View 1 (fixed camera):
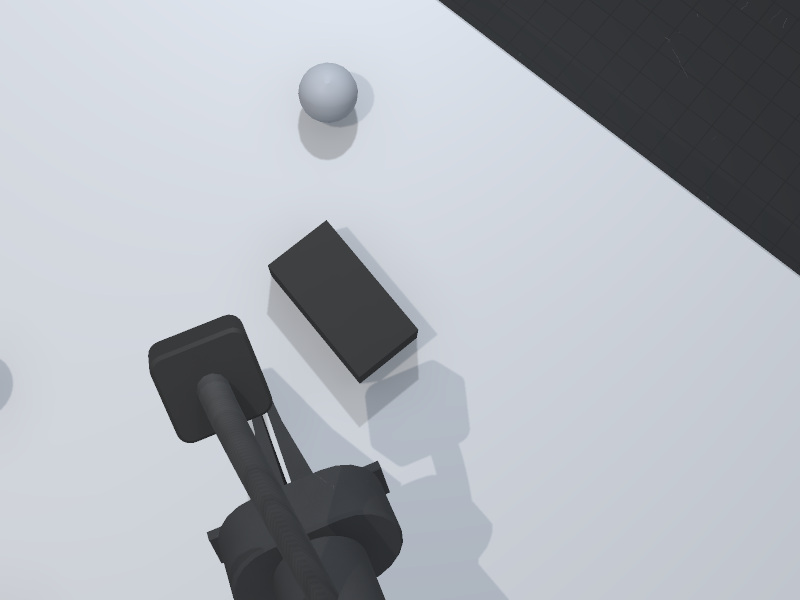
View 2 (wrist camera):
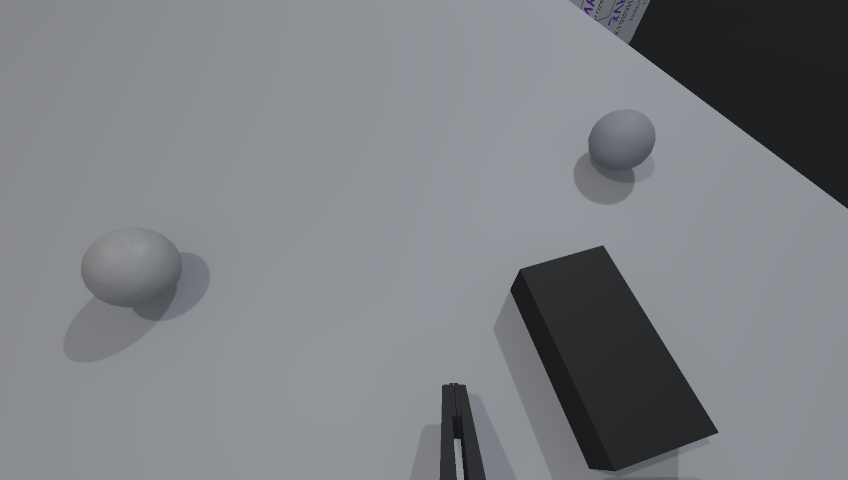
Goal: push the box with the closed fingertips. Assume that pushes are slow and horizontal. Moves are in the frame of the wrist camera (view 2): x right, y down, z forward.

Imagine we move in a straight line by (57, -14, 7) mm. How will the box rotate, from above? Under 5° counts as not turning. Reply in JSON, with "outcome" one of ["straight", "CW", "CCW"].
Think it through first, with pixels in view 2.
The push goes from (453, 393) to (578, 357).
In view 2, it goes mostly right.
The center of mass is at (596, 349).
The push's line passes through the center of mass.
Pushing right, through the center of mass, slides it with almost no turn.
Answer: {"outcome": "straight"}

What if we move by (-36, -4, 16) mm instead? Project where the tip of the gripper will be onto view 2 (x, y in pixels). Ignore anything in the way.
(374, 372)

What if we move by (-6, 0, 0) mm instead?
(440, 393)

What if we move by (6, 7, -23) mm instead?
(474, 440)

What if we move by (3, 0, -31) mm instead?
(468, 430)
